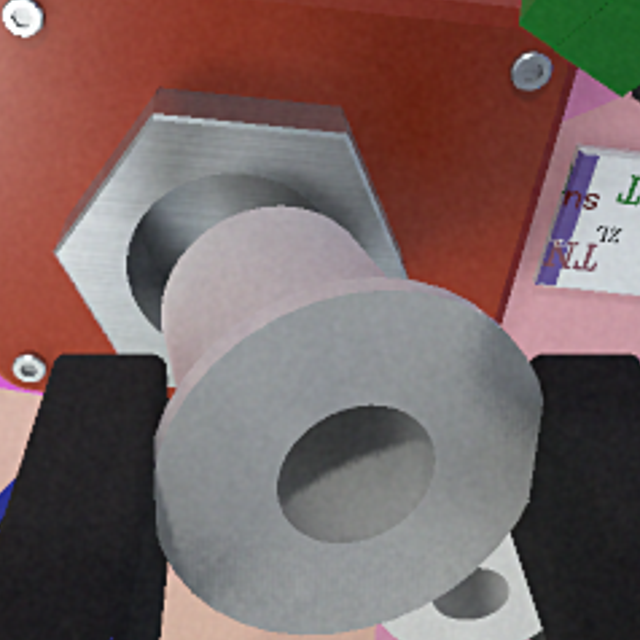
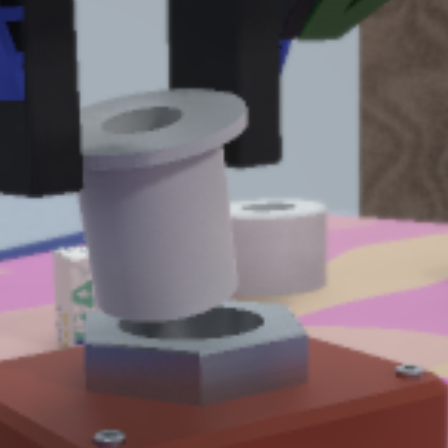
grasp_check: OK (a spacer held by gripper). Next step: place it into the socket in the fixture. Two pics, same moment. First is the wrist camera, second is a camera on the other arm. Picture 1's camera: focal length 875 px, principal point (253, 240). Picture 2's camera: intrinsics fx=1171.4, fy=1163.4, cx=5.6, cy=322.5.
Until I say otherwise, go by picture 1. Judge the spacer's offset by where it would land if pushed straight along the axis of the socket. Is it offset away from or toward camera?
Away
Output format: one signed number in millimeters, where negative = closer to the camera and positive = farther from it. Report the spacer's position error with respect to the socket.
1.0
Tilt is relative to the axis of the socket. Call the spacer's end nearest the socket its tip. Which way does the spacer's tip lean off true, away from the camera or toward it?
Away
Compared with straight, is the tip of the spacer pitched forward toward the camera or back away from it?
The tip is pitched back away from the camera.
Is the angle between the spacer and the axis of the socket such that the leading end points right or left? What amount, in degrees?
12.3° left
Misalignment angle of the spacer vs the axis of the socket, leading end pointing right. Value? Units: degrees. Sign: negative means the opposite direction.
-12.3
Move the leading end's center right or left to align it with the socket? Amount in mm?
3.7 mm left
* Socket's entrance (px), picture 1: (233, 271)
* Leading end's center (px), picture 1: (270, 309)
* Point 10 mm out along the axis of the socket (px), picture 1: (231, 326)
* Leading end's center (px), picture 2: (166, 289)
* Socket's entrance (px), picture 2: (190, 322)
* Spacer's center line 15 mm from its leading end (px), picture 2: (152, 196)
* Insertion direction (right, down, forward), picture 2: [0.07, 0.97, 0.23]
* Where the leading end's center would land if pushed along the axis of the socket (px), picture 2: (167, 325)
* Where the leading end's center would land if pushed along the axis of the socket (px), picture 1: (269, 279)
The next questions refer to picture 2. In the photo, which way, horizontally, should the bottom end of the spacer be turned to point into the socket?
Left
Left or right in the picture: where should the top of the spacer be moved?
Right
